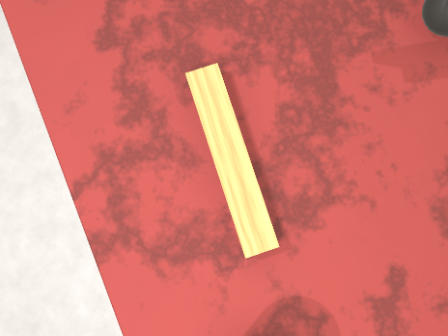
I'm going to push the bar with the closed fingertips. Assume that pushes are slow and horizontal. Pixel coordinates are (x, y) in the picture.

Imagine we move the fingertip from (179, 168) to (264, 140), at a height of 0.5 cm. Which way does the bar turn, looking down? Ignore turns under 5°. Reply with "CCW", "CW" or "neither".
CW
